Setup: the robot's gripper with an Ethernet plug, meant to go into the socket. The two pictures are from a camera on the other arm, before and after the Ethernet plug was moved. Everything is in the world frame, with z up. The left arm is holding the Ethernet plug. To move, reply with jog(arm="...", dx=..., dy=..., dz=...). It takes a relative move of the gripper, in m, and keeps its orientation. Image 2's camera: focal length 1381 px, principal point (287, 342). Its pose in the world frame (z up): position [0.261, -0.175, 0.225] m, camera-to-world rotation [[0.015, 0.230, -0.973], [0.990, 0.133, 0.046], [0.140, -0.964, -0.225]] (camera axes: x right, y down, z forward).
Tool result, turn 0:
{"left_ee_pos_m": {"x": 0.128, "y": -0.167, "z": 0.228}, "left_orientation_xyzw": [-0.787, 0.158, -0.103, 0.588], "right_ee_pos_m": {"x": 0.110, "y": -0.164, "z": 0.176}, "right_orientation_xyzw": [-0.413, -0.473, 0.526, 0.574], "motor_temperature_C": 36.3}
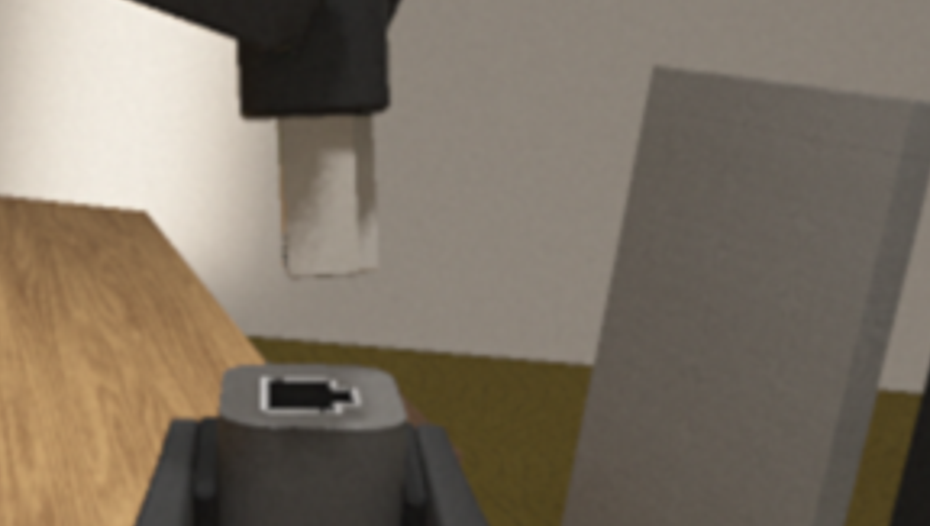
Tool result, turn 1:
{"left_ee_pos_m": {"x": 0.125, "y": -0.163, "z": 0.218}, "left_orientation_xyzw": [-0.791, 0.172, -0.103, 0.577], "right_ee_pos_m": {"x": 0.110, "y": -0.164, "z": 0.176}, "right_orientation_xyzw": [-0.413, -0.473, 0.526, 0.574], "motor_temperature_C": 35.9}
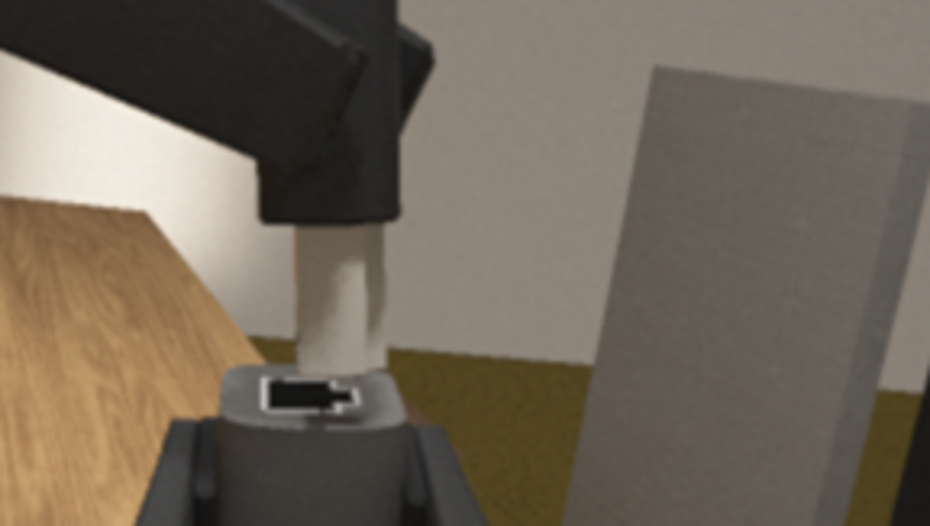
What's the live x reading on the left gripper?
0.125 m
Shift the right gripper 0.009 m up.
jog(arm="right", dx=0.000, dy=0.000, dz=0.009)
